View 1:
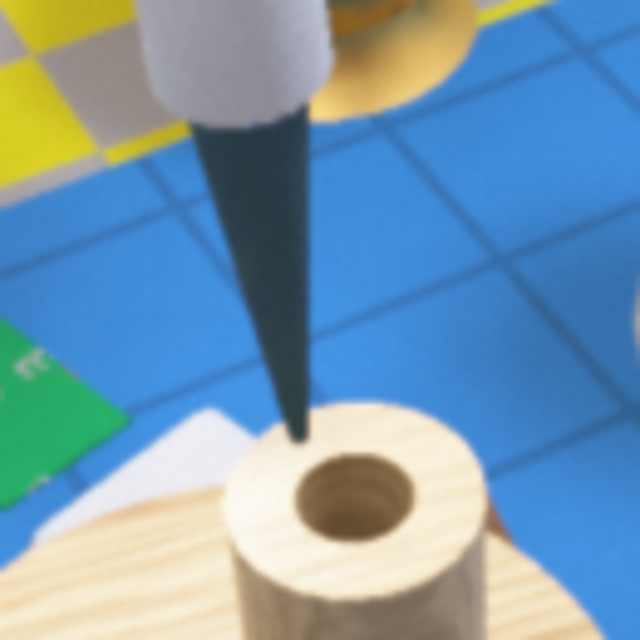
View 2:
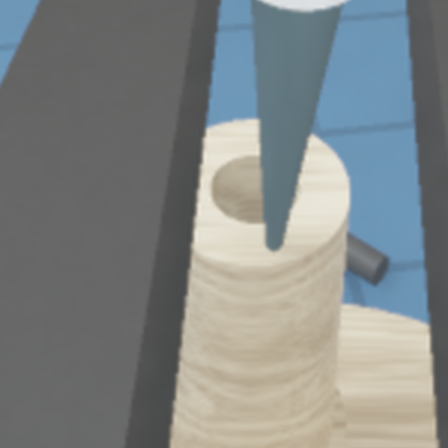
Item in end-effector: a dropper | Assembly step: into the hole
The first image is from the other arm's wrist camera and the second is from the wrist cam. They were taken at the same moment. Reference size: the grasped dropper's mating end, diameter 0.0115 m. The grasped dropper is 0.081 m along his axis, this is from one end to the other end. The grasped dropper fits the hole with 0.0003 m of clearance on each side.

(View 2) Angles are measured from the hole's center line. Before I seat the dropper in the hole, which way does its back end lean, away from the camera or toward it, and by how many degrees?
Toward the camera, by 2 degrees.

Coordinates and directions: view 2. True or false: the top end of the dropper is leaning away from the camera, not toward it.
False

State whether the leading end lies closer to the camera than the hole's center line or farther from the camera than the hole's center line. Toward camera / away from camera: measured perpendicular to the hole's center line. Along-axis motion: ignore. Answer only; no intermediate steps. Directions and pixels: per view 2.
Closer

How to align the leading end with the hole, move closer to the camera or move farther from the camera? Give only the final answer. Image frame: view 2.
Farther

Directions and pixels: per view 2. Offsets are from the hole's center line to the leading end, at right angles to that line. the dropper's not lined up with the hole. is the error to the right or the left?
to the right
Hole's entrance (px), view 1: (354, 497)
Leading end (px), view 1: (299, 437)
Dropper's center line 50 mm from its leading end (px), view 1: (233, 23)
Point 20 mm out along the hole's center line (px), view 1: (342, 351)
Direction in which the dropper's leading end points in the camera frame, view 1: [0.11, 0.67, 0.74]
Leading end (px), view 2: (273, 244)
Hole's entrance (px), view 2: (254, 188)
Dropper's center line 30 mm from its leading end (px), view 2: (290, 65)
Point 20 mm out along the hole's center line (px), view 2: (259, 71)
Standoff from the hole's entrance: 0.2 mm
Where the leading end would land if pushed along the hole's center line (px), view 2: (273, 245)
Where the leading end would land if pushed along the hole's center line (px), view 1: (300, 438)

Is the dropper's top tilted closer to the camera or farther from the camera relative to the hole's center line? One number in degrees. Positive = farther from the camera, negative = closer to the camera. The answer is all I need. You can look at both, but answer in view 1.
1
